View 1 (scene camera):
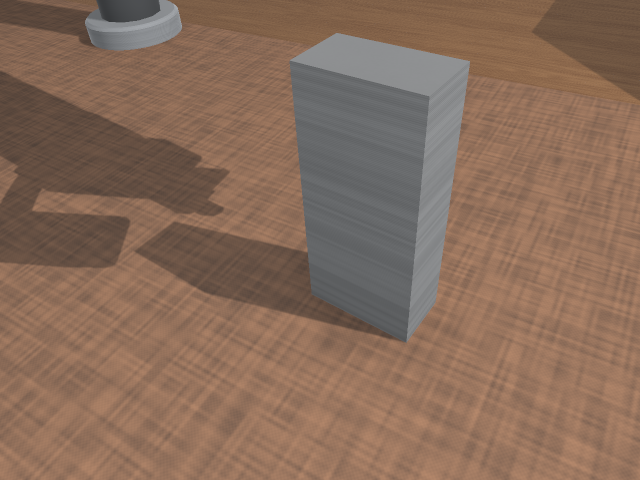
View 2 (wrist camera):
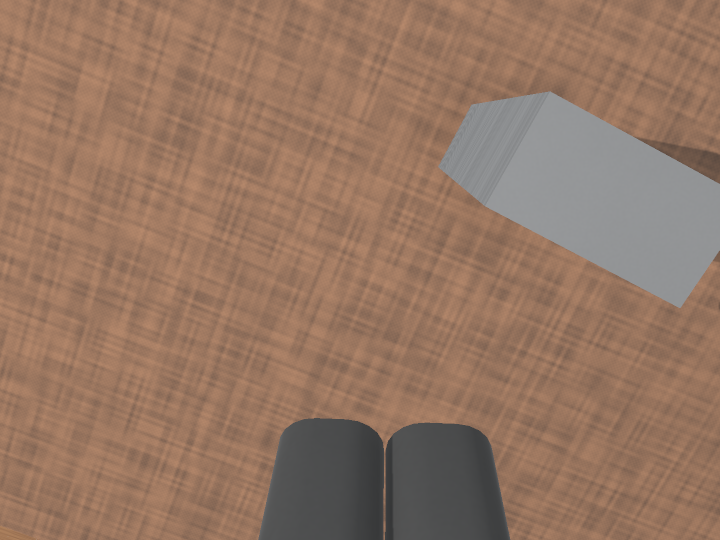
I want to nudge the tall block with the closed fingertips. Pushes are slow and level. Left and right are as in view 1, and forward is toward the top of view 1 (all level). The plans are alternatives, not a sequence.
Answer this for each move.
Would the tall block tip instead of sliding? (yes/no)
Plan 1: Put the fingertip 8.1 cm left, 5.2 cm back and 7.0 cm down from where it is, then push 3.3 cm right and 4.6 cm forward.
yes
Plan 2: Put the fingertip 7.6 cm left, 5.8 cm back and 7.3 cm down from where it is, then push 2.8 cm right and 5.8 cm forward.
yes
